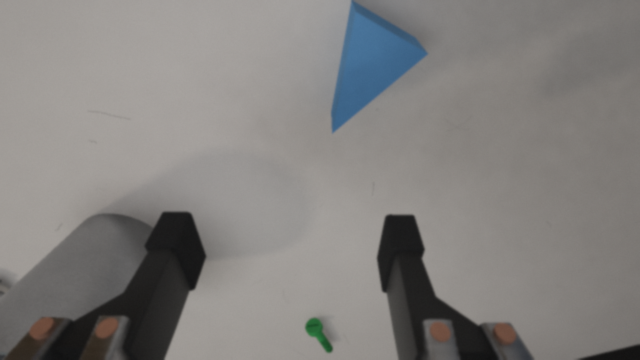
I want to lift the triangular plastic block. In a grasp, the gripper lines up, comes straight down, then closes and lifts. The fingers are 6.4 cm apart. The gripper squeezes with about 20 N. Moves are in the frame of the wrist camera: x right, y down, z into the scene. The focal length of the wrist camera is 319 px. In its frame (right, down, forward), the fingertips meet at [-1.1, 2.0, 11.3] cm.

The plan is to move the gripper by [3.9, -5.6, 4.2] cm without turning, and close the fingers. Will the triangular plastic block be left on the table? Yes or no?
No
